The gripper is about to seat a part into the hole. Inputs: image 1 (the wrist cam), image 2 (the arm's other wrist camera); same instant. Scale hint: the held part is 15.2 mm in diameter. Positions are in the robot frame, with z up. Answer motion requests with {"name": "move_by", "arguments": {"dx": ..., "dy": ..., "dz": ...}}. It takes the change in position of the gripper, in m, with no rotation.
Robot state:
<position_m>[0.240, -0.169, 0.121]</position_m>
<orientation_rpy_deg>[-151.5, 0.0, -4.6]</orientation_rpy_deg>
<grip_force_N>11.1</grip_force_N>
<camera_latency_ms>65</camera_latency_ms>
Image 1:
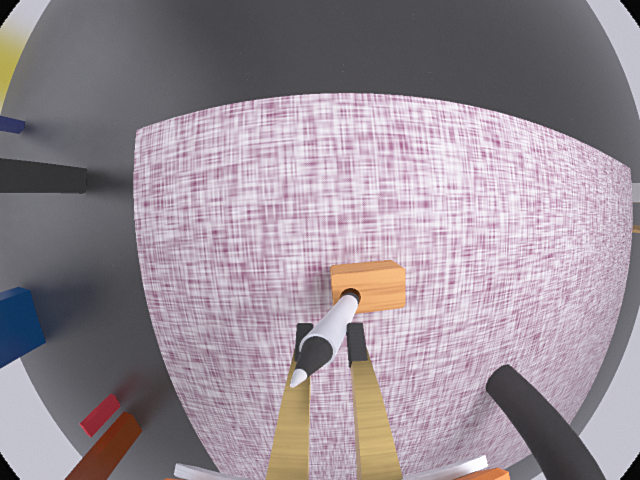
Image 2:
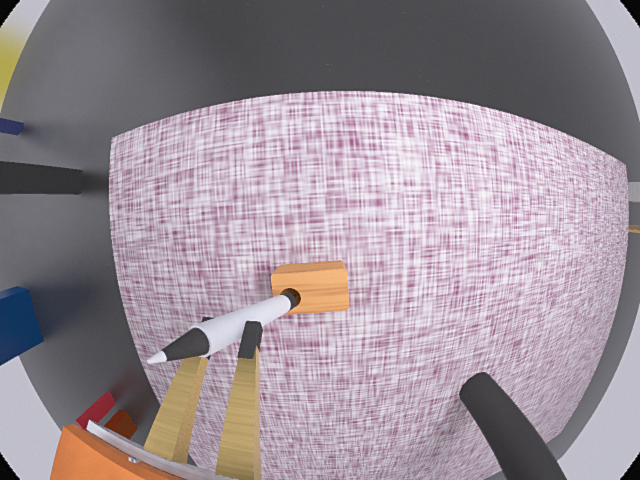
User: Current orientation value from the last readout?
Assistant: [-151.5, 0.0, -4.6]
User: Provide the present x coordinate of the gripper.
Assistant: 0.240 m
